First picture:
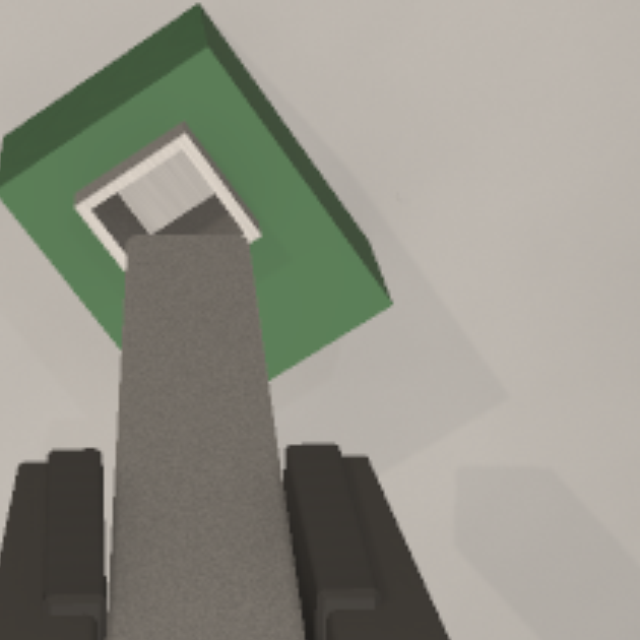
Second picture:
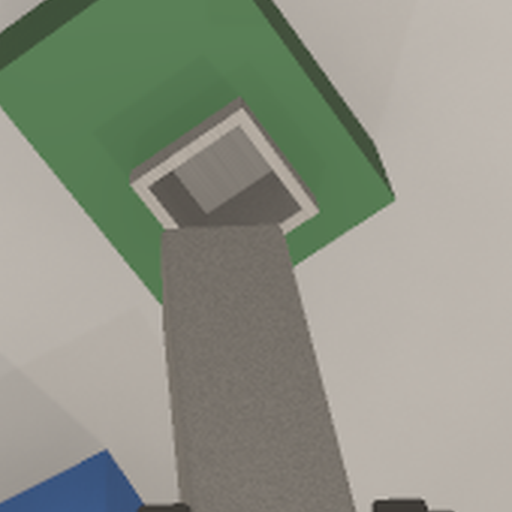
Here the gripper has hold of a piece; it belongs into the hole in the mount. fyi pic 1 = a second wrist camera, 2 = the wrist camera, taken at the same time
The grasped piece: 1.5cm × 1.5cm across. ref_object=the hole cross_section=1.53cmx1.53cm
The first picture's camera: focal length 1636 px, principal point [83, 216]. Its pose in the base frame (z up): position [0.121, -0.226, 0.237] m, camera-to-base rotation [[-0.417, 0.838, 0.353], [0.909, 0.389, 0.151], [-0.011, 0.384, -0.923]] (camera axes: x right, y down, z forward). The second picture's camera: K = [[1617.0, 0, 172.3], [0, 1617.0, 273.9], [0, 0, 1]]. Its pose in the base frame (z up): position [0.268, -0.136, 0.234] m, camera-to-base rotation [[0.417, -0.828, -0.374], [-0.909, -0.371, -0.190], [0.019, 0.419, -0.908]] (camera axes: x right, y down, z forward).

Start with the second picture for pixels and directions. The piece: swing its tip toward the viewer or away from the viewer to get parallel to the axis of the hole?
away
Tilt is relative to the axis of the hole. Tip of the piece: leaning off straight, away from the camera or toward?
Toward
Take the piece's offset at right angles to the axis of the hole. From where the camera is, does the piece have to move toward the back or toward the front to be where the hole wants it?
front
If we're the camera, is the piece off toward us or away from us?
away from us
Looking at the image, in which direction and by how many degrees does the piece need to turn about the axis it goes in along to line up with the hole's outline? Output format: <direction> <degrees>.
counterclockwise 35
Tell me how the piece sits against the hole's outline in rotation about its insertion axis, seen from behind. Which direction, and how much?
Clockwise, 35 degrees
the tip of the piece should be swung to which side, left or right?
right
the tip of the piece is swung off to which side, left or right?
left
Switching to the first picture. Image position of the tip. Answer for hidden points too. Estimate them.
[187, 291]
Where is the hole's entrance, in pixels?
[168, 221]
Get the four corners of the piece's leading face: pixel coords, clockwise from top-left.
[126, 235], [249, 234], [247, 346], [128, 346]
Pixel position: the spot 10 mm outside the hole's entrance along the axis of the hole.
[170, 250]
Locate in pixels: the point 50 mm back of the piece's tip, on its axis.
[196, 492]
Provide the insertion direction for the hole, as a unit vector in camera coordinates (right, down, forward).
[0.01, -0.38, 0.92]
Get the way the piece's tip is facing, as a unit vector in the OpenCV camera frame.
[0.04, -0.34, 0.94]
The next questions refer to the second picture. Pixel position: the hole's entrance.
[225, 198]
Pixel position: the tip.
[222, 281]
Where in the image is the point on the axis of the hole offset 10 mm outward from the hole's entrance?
[229, 226]
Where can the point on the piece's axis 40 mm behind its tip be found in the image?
[253, 462]
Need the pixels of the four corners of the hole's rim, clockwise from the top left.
[147, 187], [239, 124], [302, 209], [211, 269]
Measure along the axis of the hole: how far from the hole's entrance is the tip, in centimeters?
2.48 cm
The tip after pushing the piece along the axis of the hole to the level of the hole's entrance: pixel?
[214, 204]
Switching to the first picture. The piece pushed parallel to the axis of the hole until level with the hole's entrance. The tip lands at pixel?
[179, 215]
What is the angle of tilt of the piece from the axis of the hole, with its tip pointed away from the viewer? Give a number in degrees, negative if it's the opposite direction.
3
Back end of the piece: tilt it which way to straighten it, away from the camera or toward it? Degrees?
Away from the camera, 3°
